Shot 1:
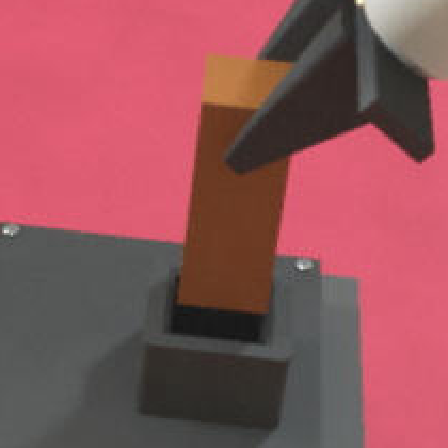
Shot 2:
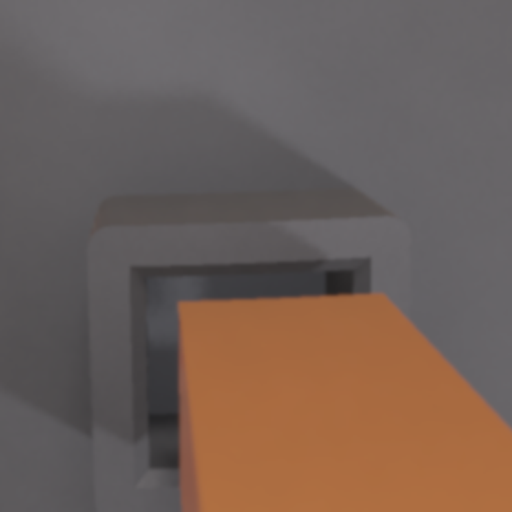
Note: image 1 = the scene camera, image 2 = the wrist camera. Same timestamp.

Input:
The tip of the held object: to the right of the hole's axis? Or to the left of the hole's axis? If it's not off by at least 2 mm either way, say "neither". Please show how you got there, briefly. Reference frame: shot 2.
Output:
Tip at (281, 394), hole at (252, 377)
Gap along the axis ≈ 6.5 mm
Pushed straight in, it lands at (275, 378)
Its miss has a component of 21.5 px to the right
Scale that way ≈ 7.51 px/mm
Offset = 21.5 / 7.51 = 2.9 mm
Final answer: Right
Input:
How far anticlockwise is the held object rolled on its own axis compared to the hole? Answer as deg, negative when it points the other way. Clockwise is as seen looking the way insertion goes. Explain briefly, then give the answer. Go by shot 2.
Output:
Across its tip, its midline runs from (179, 398) to (380, 388)
Matched to the hole, that would run from (179, 398) to (380, 388)
So it's rolled about 0°
Final answer: 0
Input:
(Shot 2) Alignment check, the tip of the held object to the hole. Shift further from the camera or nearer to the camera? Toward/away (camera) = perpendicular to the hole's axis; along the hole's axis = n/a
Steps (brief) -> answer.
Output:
Shot 2: tip at (281, 394), hole at (252, 377)
Shot 1: tip at (224, 281), hole at (220, 305)
Let g be the gap along the axis, d the offset away from shot 2's camera, and s the offset to the right in shot 2
s ≈ 2.9 mm
In shot 2 it looks 3.3 mm out along the axis: 0.34 g + 0.94 d - 0.03 s = 3.3
In shot 1 it looks 7.0 mm out along the axis: 0.78 g + 0.22 d + 0.58 s = 7.0
Solving: g = 6.5 mm, d = 1.3 mm
Final answer: Nearer
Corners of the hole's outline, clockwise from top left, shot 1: (176, 270), (268, 281), (266, 341), (169, 329)
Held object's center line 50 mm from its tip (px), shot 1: (243, 140)
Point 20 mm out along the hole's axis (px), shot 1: (228, 250)
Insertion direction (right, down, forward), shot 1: [-0.12, 0.85, 0.52]
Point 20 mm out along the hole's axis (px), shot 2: (269, 431)
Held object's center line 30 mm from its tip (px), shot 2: (316, 489)
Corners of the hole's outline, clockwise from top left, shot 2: (145, 280), (356, 272), (352, 465), (149, 474)
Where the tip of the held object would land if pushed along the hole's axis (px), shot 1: (221, 298)
